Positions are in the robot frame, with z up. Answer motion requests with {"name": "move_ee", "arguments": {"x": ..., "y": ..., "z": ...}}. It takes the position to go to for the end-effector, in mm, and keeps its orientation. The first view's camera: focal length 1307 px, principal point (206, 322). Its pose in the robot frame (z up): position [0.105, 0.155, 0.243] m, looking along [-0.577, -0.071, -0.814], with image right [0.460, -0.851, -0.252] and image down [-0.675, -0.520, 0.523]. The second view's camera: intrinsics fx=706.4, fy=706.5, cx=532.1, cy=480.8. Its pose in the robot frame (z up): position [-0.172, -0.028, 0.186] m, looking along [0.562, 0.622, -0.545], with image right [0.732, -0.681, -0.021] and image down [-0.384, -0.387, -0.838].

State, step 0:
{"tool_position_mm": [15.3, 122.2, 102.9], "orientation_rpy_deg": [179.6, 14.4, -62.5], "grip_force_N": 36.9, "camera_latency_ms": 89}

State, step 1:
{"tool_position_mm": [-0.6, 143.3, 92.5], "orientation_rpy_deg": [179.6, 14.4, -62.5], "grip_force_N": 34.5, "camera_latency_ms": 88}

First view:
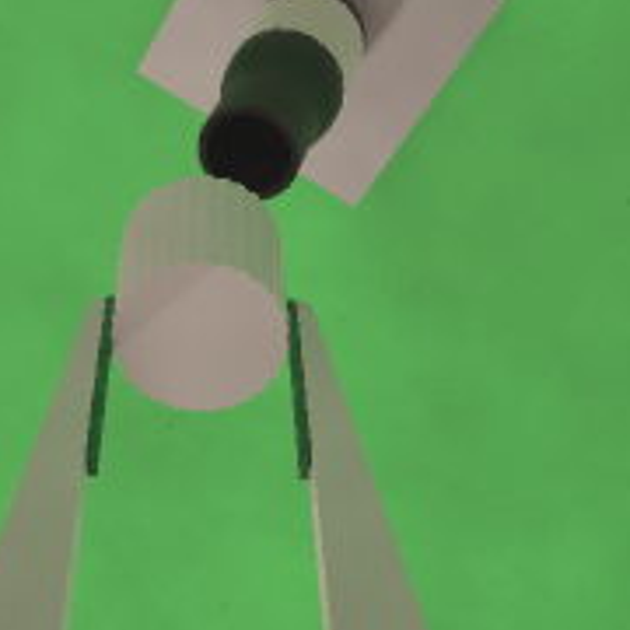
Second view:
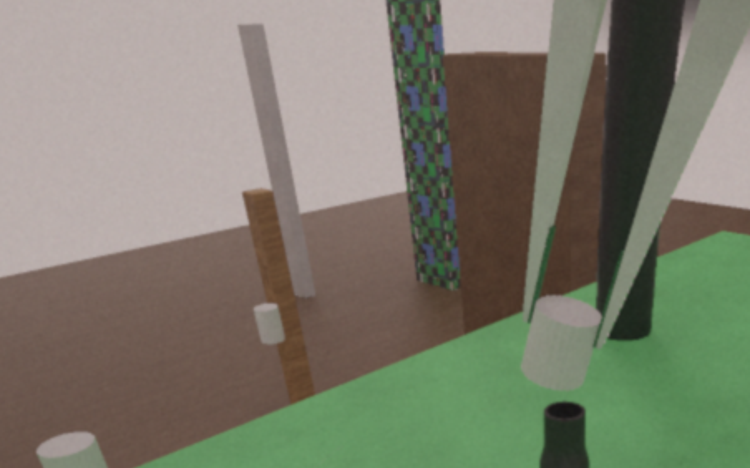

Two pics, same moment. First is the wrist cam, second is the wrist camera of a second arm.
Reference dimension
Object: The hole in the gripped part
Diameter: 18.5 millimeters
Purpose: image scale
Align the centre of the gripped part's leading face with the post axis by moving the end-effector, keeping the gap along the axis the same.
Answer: {"name": "move_ee", "arguments": {"x": 6.9, "y": 144.3, "z": 92.5}}
